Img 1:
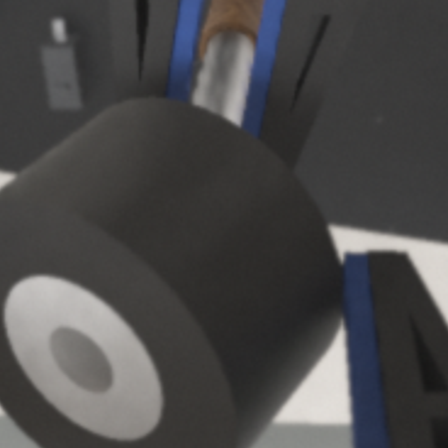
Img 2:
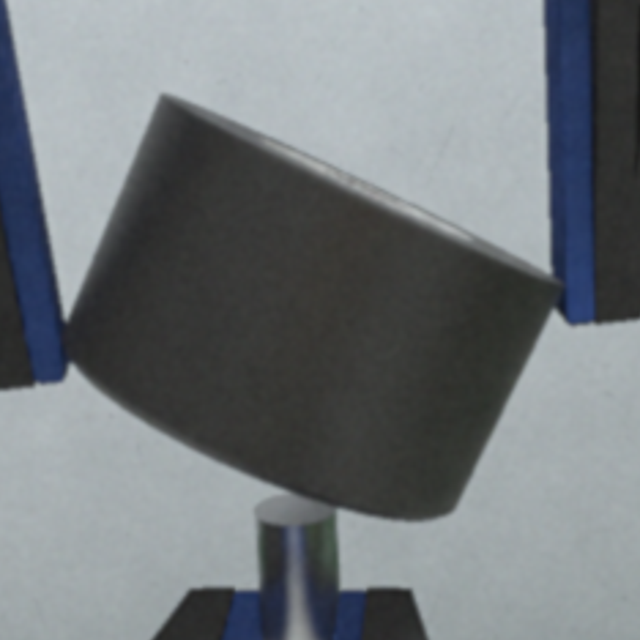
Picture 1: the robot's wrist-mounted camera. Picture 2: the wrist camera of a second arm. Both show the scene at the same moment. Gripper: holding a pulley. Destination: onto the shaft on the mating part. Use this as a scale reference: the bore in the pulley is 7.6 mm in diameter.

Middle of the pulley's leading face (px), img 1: (204, 240)
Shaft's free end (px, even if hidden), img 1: (193, 215)
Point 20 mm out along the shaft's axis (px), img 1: (167, 324)
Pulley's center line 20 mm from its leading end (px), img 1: (87, 353)
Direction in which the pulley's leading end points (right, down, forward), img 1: [0.51, -0.46, 0.73]
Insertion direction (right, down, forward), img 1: [0.07, -0.48, 0.88]
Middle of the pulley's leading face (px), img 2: (262, 424)
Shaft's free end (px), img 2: (295, 508)
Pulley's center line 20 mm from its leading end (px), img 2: (362, 201)
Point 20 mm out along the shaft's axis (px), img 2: (283, 283)
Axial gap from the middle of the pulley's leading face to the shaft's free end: 8.9 mm
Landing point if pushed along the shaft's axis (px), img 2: (268, 522)
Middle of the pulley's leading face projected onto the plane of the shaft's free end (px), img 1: (213, 196)

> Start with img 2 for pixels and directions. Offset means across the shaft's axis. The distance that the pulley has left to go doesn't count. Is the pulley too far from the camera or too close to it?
Too close to the camera, by 2.7 mm.

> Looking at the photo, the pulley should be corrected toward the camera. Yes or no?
No

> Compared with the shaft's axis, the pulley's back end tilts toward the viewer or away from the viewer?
Away
